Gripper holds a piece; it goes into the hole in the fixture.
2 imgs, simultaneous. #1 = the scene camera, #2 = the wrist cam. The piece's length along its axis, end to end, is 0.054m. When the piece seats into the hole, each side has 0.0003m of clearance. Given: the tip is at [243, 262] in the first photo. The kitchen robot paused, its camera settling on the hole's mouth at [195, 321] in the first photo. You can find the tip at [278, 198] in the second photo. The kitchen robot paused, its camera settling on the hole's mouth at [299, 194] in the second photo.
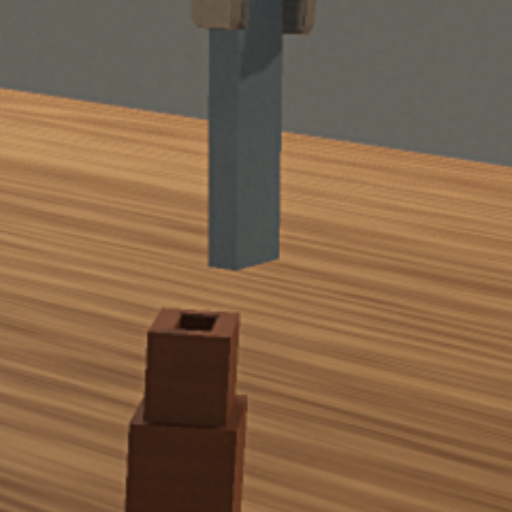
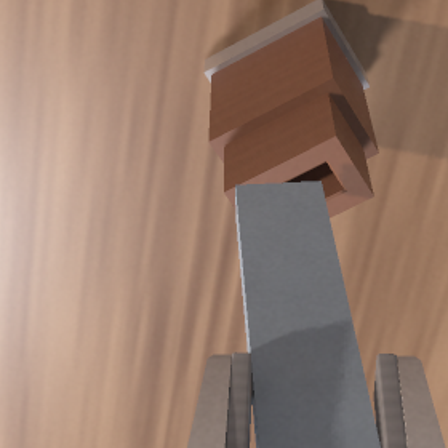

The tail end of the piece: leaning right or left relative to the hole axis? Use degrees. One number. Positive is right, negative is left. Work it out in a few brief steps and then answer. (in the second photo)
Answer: Tip at [278, 198]
30 mm back along its center line: [299, 338]
If it were straight, that would be at [287, 334]
The difference has a component of 11.8 px right
At about 8.09 px/mm, that's 11.8 / 8.09 = 1.5 mm
Its tail end leans asin(1.5 / 30) = 3° that way, so its tip points left
=> 3
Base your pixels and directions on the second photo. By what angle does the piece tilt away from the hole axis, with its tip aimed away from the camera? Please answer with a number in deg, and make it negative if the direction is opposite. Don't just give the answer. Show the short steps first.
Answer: Tip at [278, 198]
30 mm back along its center line: [299, 338]
If it were straight, that would be at [287, 334]
The difference has a component of 5.0 px away from the camera
At about 6.23 px/mm, that's 5.0 / 6.23 = 0.8 mm
Its tail end leans asin(0.8 / 30) = 2° that way, so its tip points towards the camera
=> -2
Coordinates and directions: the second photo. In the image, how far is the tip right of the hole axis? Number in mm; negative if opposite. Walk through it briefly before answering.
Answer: Tip at [278, 198], hole at [299, 194]
Gap along the axis ≈ 10.4 mm
Pushed straight in, it lands at [275, 161]
Its miss has a component of 20.6 px left
Scale that way ≈ 6.24 px/mm
Offset = 20.6 / 6.24 = 3.3 mm
=> -3.3
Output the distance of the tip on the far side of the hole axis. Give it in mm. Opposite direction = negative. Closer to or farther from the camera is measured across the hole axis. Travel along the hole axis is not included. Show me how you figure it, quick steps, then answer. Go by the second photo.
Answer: The second photo: tip at [278, 198], hole at [299, 194]
The first photo: tip at [243, 262], hole at [195, 321]
Let g be the gap along the axis, d the offset away from the second photo's camera, and s the offset to the right in the second photo
s ≈ -3.3 mm
In the second photo it looks 0.2 mm out along the axis: 0.56 g + 0.83 d + 0.02 s = 0.2
In the first photo it looks 10.1 mm out along the axis: 0.98 g + 0.1 d - 0.17 s = 10.1
Solving: g = 10.4 mm, d = -6.7 mm
=> -6.7
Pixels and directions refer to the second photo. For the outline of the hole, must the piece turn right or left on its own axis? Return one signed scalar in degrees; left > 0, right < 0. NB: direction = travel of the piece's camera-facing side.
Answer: 30
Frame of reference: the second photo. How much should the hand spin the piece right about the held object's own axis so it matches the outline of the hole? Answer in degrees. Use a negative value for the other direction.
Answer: -30
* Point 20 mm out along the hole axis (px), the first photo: [201, 202]
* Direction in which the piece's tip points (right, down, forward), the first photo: [-0.03, 0.98, 0.20]
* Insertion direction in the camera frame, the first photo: [-0.07, 0.98, 0.17]
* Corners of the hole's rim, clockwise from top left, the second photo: [254, 199], [326, 162], [344, 190], [272, 225]
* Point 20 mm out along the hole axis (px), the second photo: [307, 271]
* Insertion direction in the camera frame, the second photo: [-0.05, -0.47, 0.88]
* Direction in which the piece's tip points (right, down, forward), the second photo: [-0.10, -0.49, 0.87]
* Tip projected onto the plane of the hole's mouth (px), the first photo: [240, 324]
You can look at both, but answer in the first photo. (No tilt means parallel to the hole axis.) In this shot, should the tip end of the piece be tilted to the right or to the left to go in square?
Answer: It should be tilted to the left.
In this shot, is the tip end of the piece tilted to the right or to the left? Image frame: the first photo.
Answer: It's tilted to the right.
